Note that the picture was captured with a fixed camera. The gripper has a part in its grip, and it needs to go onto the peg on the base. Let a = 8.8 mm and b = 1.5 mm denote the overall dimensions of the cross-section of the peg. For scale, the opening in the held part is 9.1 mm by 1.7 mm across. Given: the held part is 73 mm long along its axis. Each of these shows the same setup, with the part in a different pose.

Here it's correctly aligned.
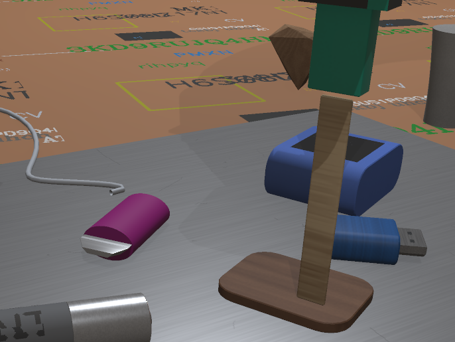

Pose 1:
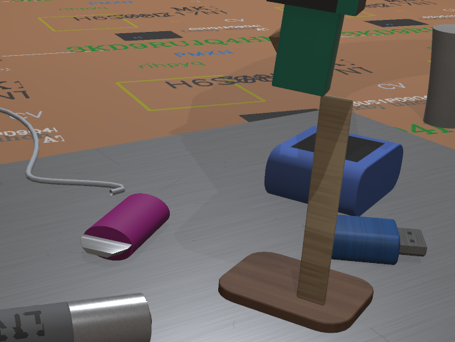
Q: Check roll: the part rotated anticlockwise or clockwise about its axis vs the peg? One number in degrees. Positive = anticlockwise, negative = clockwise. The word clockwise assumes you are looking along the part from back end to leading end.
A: 8.9

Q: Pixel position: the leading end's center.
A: [300, 88]

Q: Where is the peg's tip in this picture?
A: [337, 97]

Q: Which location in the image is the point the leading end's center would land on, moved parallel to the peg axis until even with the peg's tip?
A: [300, 90]

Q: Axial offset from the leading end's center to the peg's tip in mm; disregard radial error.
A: 0.8 mm

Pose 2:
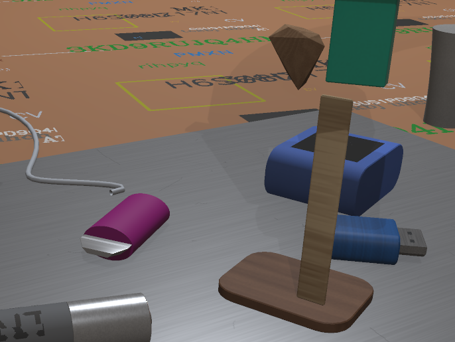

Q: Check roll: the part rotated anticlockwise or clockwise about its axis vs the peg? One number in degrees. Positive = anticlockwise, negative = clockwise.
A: 11.3

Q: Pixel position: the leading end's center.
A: [356, 82]

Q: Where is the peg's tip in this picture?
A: [337, 97]

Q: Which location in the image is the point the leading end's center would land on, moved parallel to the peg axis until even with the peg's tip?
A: [353, 105]

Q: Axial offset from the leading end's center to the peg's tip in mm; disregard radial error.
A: 5.8 mm

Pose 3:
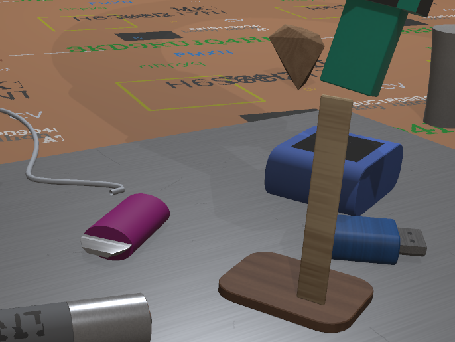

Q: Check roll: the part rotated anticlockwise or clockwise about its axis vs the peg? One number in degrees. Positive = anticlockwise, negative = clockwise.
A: -1.8

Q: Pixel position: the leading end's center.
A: [348, 88]

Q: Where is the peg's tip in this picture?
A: [337, 97]

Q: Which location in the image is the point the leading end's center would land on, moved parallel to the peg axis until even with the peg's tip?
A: [347, 97]

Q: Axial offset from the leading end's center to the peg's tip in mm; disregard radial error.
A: 2.2 mm

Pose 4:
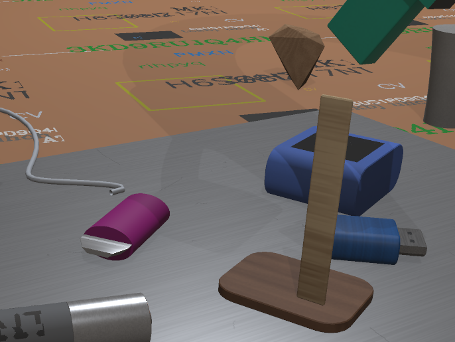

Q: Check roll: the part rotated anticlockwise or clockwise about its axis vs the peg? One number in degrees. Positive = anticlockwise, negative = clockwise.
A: -14.7

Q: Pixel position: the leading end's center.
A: [350, 44]

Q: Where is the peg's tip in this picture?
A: [337, 97]

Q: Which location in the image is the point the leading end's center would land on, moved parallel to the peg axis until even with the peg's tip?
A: [343, 95]

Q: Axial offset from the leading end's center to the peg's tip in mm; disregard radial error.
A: 13.1 mm
